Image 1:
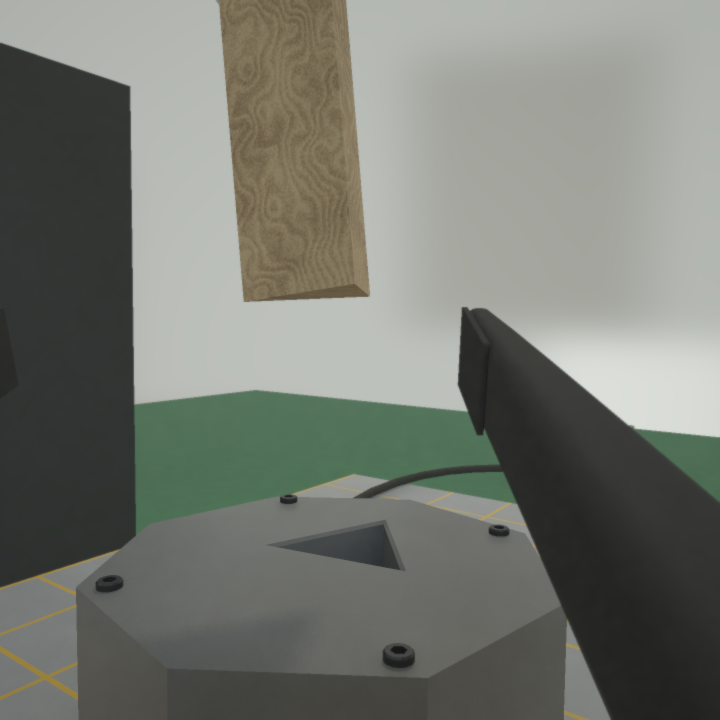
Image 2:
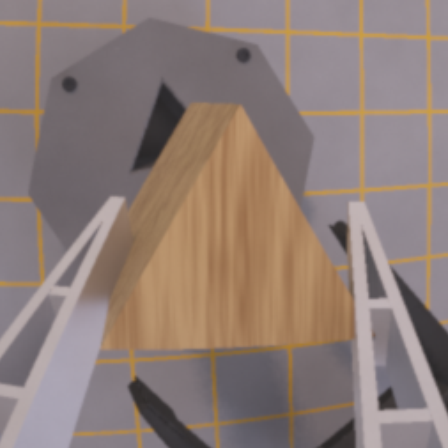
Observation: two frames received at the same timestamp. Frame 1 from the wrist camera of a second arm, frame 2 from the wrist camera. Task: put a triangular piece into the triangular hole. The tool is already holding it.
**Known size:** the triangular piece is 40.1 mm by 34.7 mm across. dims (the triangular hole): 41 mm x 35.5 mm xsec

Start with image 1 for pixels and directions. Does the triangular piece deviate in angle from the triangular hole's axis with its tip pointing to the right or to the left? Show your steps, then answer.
Tip at [322, 294]
50 mm back along its center line: [308, 118]
If it were straight, that would be at [324, 114]
The difference has a component of 15.9 px to the left
At about 3.57 px/mm, that's 15.9 / 3.57 = 4.5 mm
Its rear end leans asin(4.5 / 50) = 5° that way, so its tip points to the right
Answer: right
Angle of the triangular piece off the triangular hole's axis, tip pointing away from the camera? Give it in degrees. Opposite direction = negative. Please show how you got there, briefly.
Tip at [322, 294]
50 mm back along its center line: [308, 118]
If it were straight, that would be at [324, 114]
The difference has a component of 3.4 px further from the camera
At about 1.1 px/mm, that's 3.4 / 1.1 = 3.1 mm
Its rear end leans asin(3.1 / 50) = 4° that way, so its tip points nearer to the camera
Answer: -4
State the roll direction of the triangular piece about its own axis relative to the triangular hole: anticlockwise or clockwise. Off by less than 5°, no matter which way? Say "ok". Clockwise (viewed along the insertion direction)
clockwise
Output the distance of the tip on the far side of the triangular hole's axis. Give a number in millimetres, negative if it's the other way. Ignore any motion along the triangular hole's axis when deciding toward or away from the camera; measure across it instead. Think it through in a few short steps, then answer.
Tip at [322, 294], triangular hole at [352, 543]
Gap along the axis ≈ 73.5 mm
Pushed straight in, it lands at [321, 548]
Its miss has a component of 5.3 px nearer to the camera
Scale that way ≈ 1.19 px/mm
Offset = 5.3 / 1.19 = 4.5 mm
Answer: -4.5
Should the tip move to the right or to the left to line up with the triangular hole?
right
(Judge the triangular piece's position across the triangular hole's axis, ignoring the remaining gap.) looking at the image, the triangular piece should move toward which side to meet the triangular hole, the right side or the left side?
the right side
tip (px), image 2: [190, 175]
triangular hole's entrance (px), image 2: [172, 135]
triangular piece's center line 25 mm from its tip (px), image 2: [195, 185]
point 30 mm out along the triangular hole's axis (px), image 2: [183, 139]
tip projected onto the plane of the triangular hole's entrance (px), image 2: [162, 157]
